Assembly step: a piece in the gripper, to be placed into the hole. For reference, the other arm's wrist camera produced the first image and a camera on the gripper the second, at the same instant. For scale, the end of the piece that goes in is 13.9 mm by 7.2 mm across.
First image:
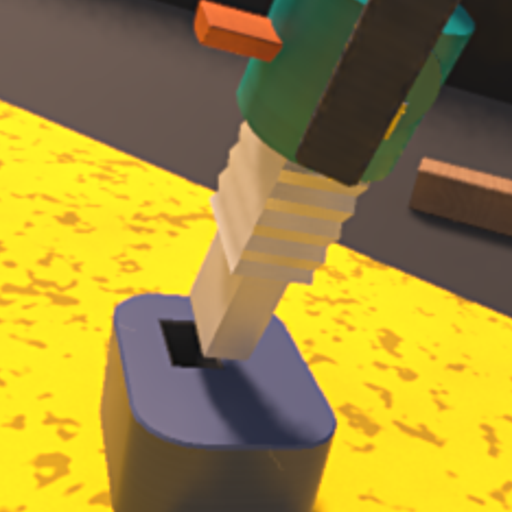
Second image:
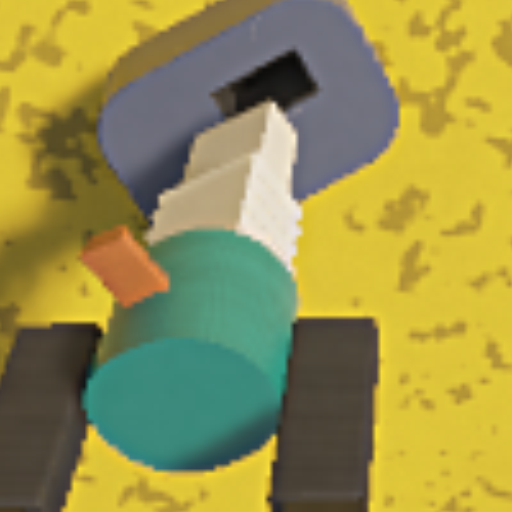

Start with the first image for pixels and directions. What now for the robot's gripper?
Tilt the piece's rear end 11° to the left and 13° away from the viewer, pivoting on its tip. Turn it 3° clockwise, as seen from its rear end. Shift the piece 3.7 mm to the left and 4.2 mm away from the viewer. Then slide it straight in.

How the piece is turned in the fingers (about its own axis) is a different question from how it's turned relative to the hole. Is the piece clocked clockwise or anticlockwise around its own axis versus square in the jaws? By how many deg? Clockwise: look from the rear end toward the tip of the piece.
anticlockwise, 27°
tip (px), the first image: (216, 327)
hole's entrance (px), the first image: (190, 343)
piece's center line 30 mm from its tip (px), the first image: (291, 174)
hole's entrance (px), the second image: (266, 92)
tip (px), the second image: (247, 134)
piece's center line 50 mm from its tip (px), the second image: (194, 361)
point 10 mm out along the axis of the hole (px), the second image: (269, 114)
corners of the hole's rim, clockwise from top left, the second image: (214, 95), (293, 51), (317, 90), (238, 133)
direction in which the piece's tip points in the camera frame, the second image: [0.00, -0.57, 0.82]
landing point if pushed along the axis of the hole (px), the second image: (245, 120)
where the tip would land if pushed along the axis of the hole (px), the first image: (210, 360)

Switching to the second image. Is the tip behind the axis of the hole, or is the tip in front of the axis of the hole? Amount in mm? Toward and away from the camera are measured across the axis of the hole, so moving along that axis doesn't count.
behind, 4.1 mm

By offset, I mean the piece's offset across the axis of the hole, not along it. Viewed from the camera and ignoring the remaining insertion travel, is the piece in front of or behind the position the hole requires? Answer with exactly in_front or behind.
behind
